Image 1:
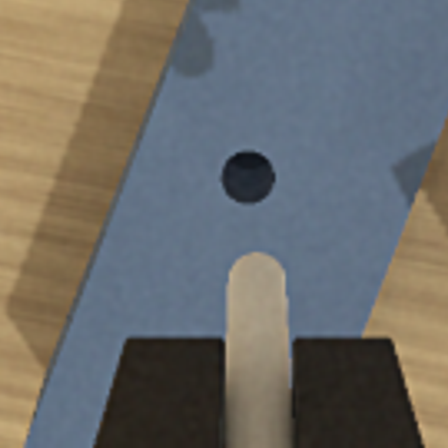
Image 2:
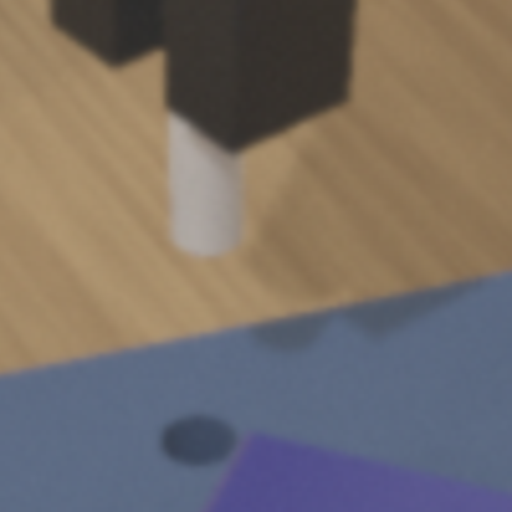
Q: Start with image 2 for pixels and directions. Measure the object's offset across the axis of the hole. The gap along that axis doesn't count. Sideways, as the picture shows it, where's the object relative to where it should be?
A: Too far right
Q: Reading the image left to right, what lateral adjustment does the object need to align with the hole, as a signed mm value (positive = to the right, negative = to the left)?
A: -0.9 mm
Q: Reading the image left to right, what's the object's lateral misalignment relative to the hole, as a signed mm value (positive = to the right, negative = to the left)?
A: +0.9 mm
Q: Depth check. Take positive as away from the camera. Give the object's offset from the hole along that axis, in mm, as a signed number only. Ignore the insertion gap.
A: -0.7
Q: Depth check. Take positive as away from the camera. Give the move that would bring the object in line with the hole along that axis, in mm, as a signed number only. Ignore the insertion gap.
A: +0.7
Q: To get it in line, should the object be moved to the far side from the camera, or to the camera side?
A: To the far side from the camera, 0.7 mm.
